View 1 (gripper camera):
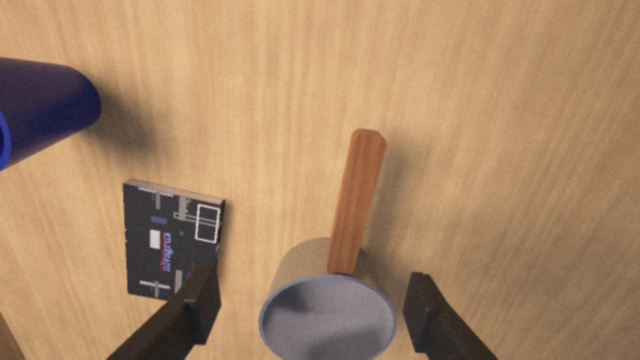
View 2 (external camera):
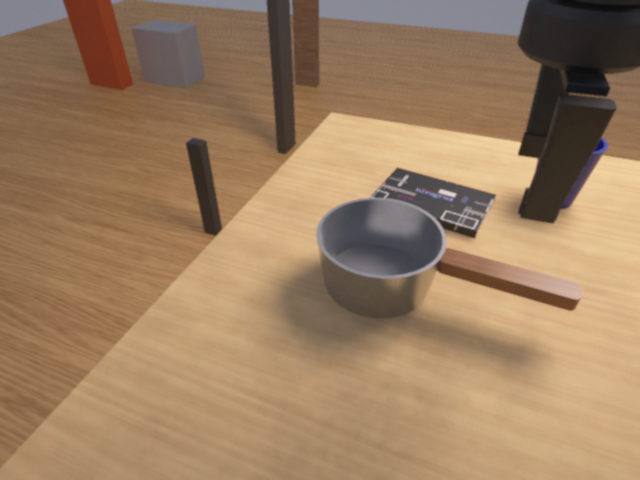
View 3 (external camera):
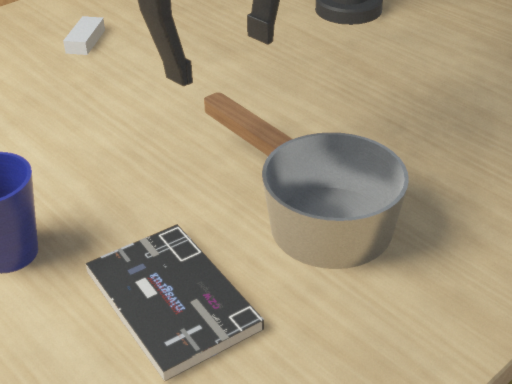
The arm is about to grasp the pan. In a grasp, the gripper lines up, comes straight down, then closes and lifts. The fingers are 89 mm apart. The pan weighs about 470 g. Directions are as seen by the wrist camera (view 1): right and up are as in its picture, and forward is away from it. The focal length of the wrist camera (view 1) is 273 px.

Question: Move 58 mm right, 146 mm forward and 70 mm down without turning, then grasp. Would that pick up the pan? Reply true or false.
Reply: true

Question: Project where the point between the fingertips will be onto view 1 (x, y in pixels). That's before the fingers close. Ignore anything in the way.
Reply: [374, 300]

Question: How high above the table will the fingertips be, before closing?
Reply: 26 mm
